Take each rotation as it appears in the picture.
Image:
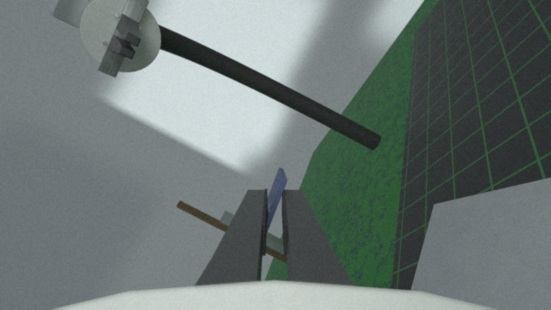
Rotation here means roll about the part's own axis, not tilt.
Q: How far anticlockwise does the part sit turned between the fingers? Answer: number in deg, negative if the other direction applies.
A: -21

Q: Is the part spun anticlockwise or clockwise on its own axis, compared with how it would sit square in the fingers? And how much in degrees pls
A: 21° clockwise
